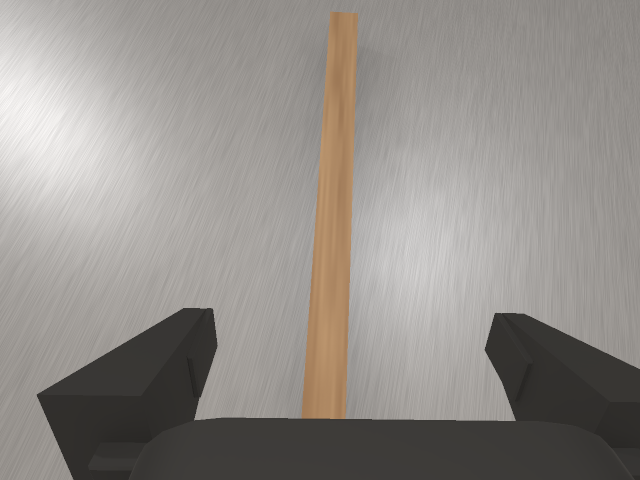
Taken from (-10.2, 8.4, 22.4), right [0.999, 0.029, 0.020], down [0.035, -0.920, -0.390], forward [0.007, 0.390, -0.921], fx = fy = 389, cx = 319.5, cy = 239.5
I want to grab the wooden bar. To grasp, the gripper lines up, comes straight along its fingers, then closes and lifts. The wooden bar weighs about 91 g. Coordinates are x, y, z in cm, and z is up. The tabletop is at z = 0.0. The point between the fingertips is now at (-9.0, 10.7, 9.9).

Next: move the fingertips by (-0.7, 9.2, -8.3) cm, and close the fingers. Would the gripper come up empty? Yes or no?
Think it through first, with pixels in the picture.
Open fingertips: (255, 199) and (398, 201)
Their height above the table: 1.7 cm
Way in: clear.
The fingers overlap it by 2.4 cm from their tips.
Width at the pads: 2.1 cm
Once gripped, the pads press on it head-on.
Weight: about 91 g
Center of mass: (334, 186)
The pads can hold that.
Answer: No

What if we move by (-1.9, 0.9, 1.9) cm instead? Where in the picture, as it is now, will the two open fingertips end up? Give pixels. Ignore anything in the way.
(138, 280) and (445, 285)

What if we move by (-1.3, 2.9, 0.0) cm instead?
(189, 241) and (440, 246)
